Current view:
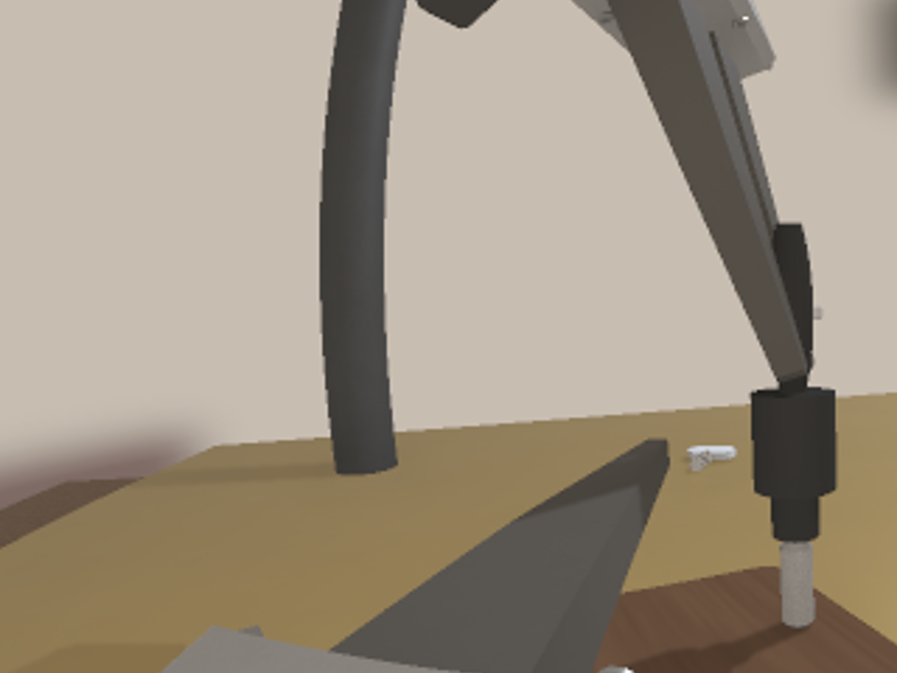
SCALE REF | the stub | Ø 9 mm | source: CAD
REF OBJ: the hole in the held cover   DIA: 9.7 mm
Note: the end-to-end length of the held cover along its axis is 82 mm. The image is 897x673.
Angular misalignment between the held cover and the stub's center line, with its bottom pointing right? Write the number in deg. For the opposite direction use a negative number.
0
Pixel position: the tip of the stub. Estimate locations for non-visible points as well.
[796, 539]
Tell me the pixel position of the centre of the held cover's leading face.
[796, 535]
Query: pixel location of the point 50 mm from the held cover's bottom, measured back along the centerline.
[791, 349]
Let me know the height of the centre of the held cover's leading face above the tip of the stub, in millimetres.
1 mm
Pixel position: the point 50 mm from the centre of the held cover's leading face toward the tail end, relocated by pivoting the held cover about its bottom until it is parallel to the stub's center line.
[791, 349]
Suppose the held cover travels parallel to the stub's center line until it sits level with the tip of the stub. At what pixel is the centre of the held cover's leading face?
[796, 539]
